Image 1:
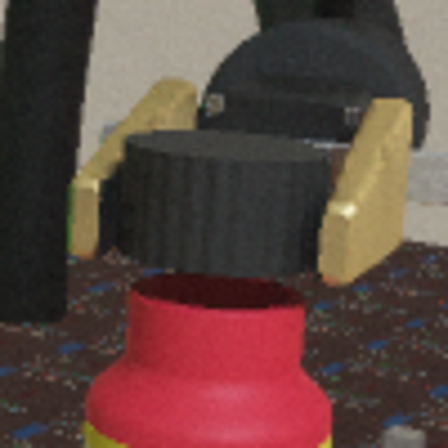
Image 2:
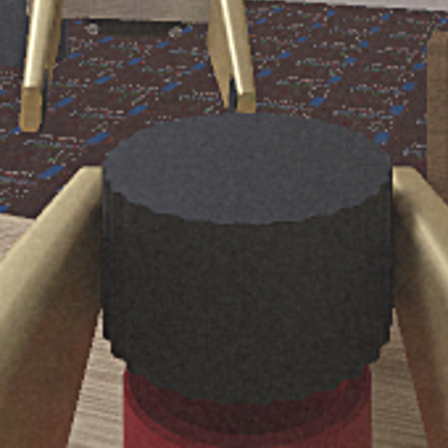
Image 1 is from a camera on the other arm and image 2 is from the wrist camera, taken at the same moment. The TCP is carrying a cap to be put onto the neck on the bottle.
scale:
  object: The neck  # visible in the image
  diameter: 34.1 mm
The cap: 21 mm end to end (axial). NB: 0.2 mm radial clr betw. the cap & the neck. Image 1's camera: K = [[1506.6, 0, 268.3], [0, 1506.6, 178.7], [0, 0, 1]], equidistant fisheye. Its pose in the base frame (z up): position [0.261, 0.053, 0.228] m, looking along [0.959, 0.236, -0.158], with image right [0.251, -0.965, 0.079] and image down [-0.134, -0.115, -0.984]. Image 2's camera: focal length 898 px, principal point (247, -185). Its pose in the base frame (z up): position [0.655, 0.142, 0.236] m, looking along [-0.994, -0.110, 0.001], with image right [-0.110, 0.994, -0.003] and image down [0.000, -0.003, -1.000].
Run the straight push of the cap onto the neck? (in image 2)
Yes. It's lined up and straight, so push it straight on.
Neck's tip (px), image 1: (217, 291)
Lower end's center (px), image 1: (220, 253)
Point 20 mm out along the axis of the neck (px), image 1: (225, 188)
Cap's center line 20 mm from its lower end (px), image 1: (228, 149)
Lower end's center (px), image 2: (247, 311)
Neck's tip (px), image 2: (247, 365)
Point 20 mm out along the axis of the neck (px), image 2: (246, 220)
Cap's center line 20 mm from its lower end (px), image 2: (247, 166)
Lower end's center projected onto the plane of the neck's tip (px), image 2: (247, 365)
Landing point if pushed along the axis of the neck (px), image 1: (217, 291)
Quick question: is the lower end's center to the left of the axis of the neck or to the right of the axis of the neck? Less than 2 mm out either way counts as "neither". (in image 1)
neither
